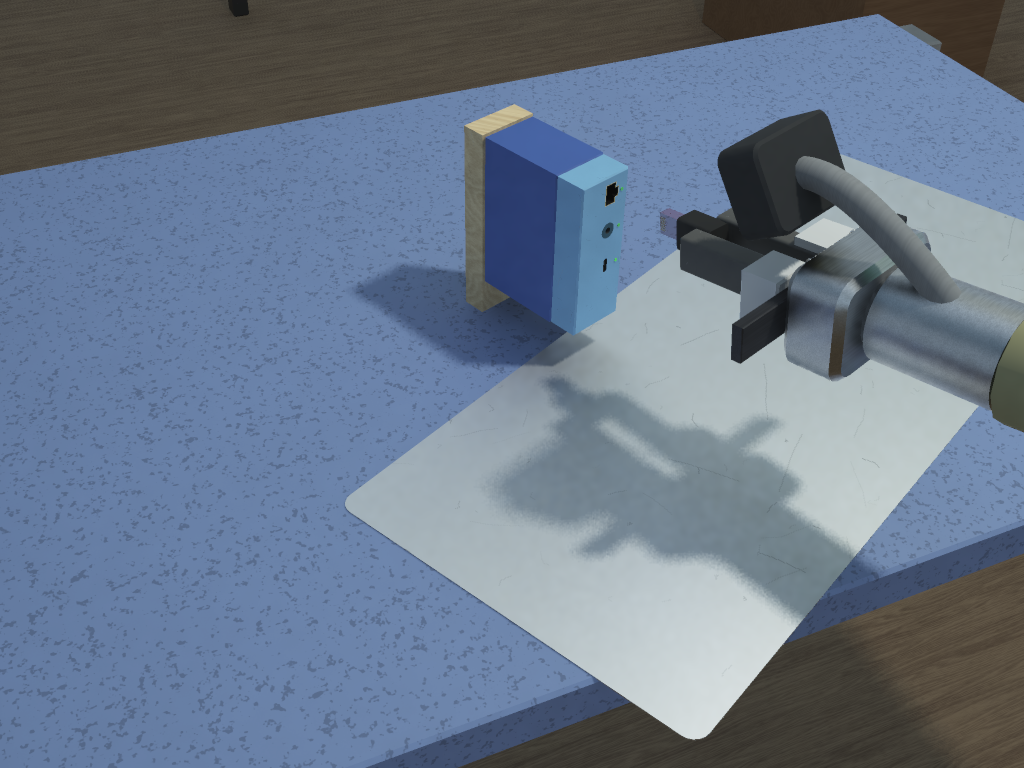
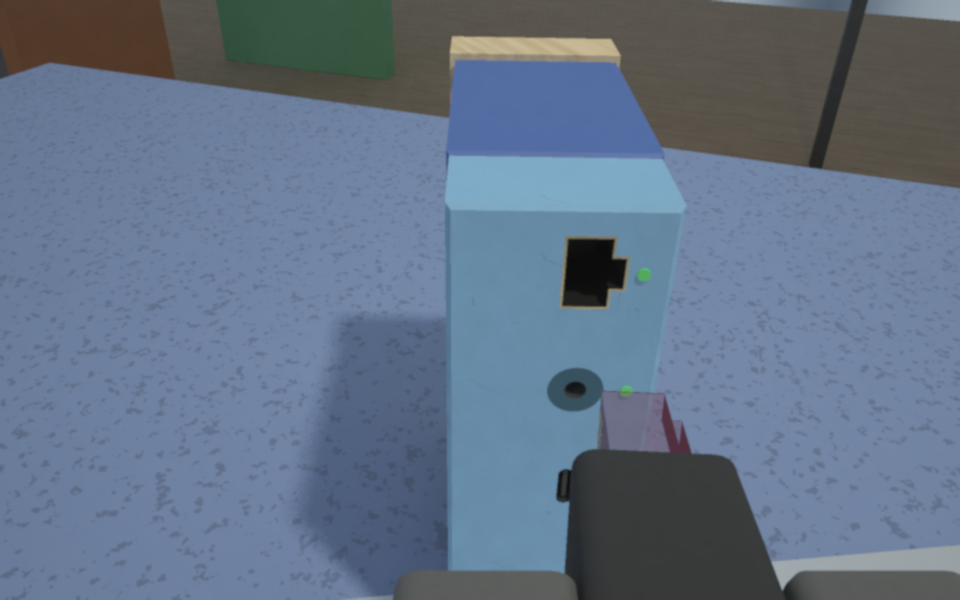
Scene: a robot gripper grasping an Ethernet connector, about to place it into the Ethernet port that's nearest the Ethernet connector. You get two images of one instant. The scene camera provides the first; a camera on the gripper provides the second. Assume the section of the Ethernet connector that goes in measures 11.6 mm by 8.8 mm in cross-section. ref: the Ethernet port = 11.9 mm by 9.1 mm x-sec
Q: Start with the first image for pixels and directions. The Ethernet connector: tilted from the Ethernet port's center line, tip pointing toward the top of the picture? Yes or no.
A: no

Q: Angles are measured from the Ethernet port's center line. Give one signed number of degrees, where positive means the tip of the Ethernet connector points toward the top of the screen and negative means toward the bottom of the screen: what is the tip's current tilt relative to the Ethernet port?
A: -4

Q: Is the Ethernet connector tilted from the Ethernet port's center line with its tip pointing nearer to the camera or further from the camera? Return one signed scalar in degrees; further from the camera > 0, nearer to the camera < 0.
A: 9

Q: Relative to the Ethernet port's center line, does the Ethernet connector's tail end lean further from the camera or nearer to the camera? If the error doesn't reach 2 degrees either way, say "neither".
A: nearer

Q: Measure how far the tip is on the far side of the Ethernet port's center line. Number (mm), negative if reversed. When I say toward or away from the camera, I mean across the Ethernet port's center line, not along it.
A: -0.9

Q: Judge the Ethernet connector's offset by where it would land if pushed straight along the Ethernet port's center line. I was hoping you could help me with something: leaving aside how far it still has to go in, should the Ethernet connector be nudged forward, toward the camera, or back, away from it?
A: back

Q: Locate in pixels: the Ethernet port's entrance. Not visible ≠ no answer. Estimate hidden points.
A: (610, 194)

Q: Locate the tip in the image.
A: (664, 220)

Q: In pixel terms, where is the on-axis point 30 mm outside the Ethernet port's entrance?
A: (653, 216)

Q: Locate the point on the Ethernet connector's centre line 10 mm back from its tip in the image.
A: (678, 226)

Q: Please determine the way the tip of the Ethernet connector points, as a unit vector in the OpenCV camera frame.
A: [-0.63, -0.39, 0.67]

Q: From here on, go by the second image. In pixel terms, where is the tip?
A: (628, 436)

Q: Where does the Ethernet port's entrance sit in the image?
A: (587, 273)

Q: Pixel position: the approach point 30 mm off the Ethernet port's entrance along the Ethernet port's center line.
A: (617, 402)

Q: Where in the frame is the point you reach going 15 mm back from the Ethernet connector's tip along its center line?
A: (644, 530)

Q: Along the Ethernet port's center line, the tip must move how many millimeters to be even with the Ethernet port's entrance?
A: 37.3 mm

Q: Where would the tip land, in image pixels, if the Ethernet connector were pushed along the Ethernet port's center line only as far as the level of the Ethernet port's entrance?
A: (587, 265)

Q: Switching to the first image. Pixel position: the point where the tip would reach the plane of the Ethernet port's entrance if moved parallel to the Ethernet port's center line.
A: (610, 192)

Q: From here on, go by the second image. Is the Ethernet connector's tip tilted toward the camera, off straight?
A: No.
